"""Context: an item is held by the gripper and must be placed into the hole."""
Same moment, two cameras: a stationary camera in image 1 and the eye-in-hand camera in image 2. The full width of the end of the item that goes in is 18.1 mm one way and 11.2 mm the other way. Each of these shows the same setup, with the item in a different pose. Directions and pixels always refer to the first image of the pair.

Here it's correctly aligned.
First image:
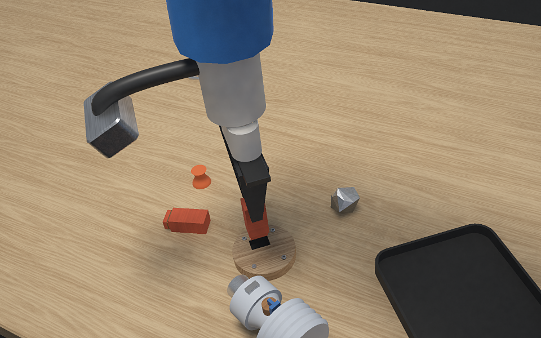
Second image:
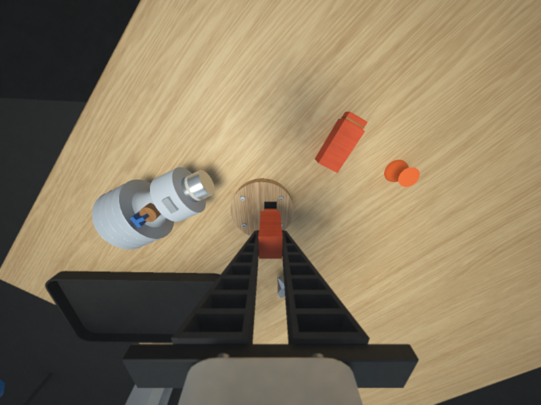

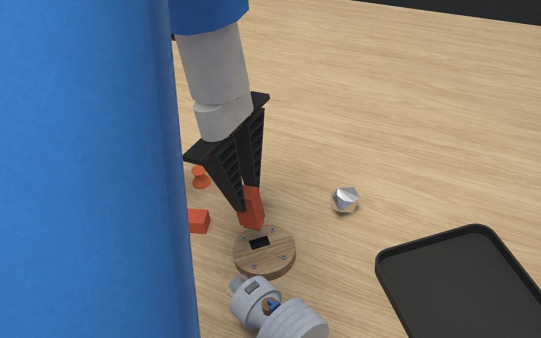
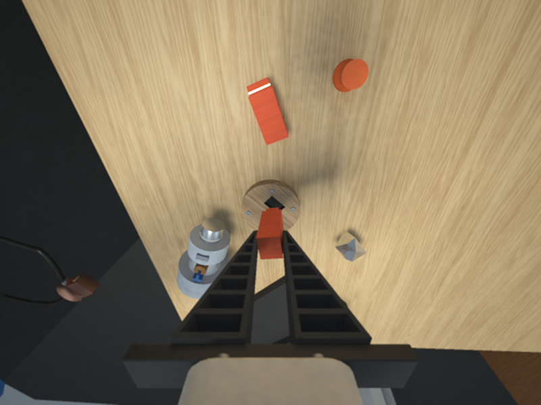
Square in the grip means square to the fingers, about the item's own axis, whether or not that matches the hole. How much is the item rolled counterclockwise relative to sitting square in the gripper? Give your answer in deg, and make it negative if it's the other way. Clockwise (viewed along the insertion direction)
8

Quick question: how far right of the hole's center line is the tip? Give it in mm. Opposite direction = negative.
-3

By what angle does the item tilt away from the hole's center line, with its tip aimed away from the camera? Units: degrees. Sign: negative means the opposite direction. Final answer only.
-1
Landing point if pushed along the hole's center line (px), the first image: (256, 241)

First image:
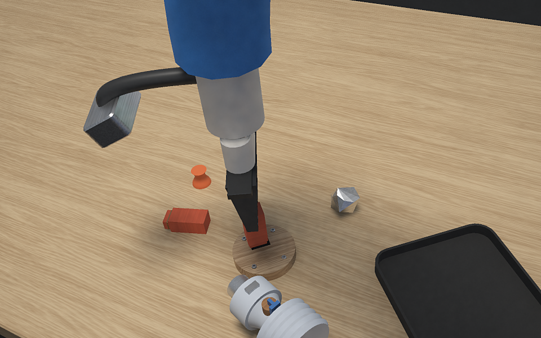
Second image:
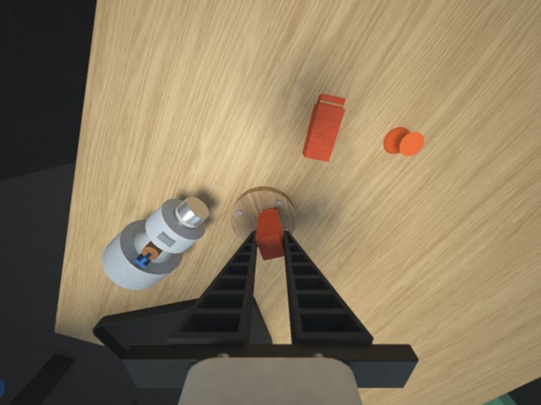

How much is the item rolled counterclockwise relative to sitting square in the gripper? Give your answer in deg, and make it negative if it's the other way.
15

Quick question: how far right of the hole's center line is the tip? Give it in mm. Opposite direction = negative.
-2

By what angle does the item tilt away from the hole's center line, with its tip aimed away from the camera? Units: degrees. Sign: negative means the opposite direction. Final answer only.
0
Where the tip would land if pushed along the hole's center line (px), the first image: (257, 243)

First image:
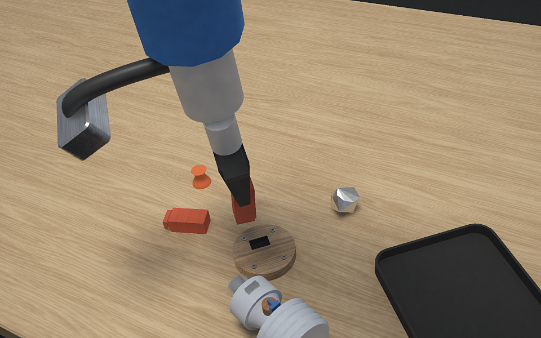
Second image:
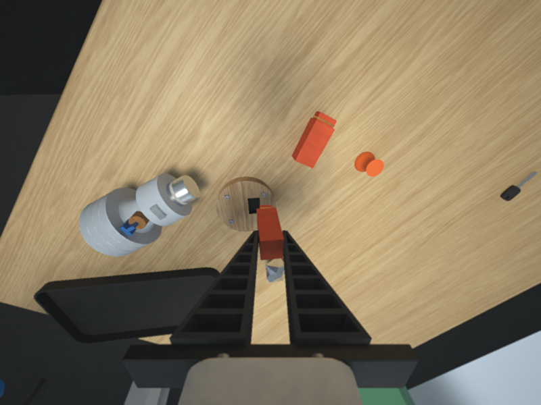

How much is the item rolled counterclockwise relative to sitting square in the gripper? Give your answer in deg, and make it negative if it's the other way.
-1

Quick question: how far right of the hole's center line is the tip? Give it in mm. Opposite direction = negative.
-10

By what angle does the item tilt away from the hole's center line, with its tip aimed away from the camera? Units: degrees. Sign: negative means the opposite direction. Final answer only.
-1
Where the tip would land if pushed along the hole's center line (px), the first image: (248, 238)

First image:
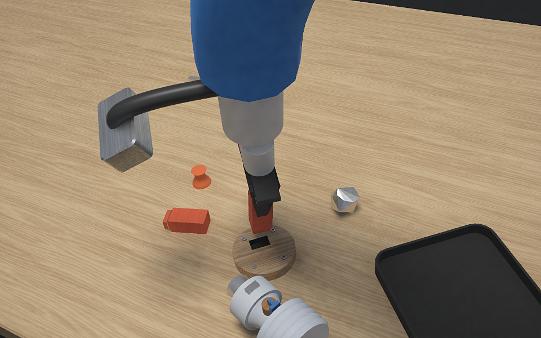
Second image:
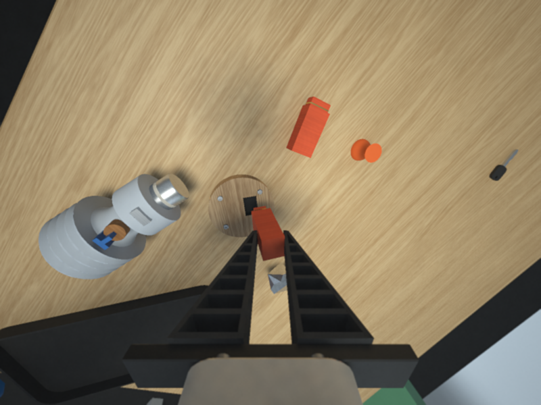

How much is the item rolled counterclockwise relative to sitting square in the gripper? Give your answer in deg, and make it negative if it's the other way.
2

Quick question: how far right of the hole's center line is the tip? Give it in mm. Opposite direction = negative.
3

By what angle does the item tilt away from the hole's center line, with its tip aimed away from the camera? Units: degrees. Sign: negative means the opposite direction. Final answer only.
-3
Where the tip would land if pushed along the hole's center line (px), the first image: (261, 237)

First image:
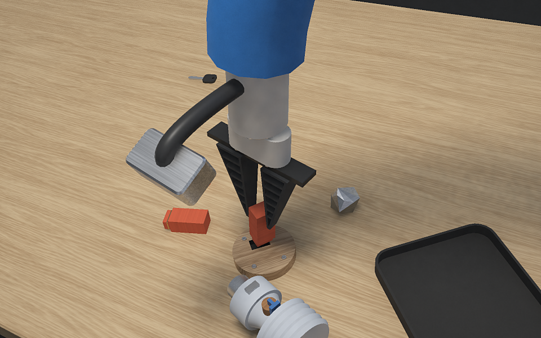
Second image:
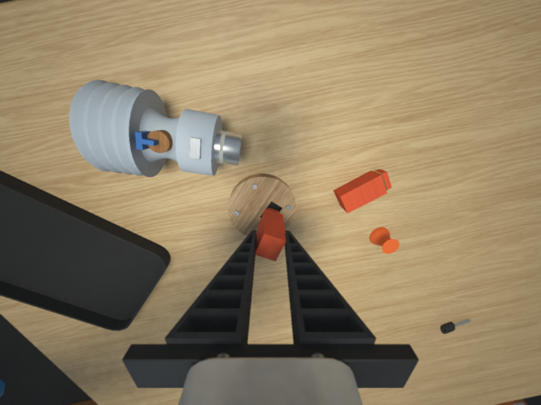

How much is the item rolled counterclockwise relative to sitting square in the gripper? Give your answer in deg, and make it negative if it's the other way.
-22

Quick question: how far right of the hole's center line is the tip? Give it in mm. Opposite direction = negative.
3

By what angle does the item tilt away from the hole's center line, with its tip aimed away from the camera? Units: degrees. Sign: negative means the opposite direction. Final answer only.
2
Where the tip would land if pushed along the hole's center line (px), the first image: (262, 240)
